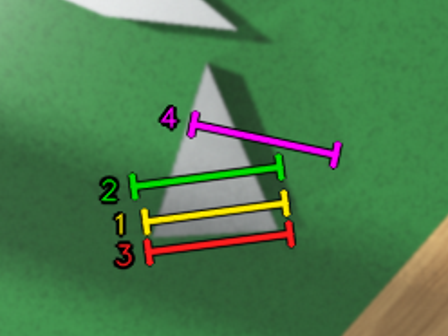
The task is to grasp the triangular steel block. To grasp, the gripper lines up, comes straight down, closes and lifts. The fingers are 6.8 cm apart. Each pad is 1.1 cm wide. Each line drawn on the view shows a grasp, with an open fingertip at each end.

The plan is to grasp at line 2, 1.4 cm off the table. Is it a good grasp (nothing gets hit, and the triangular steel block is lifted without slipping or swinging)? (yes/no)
yes
